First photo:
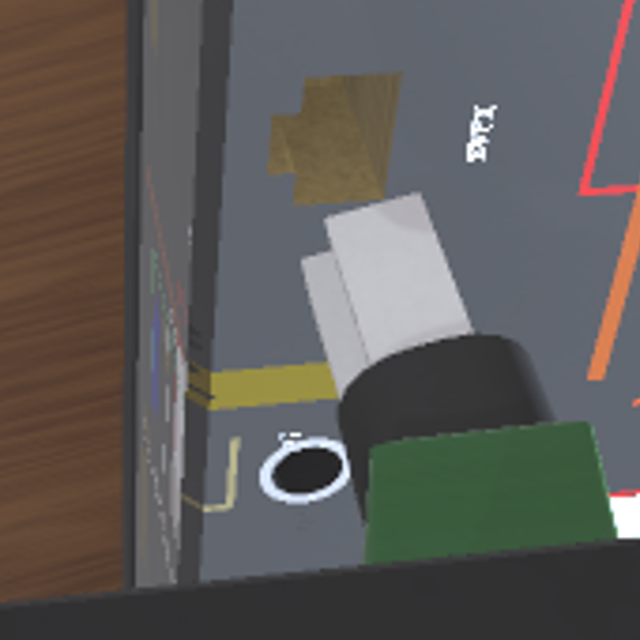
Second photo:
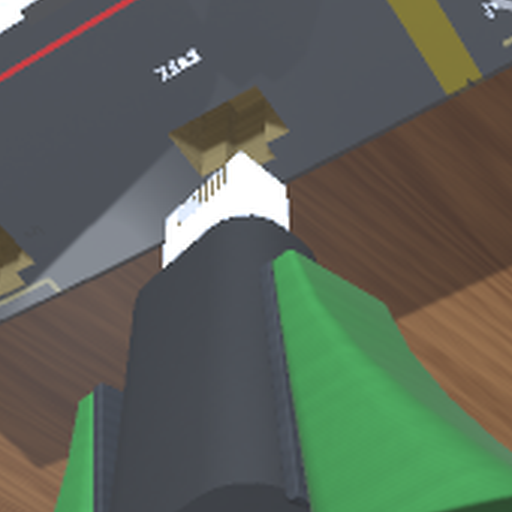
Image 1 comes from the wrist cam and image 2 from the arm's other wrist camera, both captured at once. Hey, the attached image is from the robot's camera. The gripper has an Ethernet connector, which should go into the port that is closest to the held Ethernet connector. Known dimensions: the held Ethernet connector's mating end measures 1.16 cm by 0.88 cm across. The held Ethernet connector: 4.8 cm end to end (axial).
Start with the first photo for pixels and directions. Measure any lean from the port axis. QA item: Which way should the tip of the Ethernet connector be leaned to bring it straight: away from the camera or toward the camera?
The tip should be leaned 3° away from the camera.
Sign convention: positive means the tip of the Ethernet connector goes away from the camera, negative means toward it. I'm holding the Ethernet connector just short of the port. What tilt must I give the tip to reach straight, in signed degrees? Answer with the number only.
3
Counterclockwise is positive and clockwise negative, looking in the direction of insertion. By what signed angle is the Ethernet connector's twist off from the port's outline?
+14°
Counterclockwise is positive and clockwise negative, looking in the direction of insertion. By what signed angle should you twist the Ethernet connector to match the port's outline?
-14°
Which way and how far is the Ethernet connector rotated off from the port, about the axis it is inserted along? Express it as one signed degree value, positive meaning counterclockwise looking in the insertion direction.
+14°
